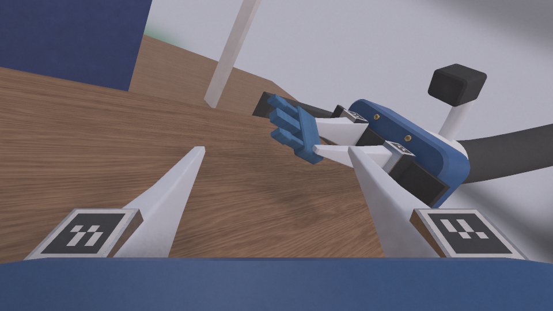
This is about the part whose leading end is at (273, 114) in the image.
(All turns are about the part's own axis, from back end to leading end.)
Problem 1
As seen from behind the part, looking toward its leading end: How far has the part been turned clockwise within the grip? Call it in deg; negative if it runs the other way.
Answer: -26
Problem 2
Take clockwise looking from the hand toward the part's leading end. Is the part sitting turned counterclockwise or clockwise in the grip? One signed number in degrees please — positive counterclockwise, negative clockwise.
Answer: 26
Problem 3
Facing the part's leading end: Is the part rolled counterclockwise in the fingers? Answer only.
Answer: no
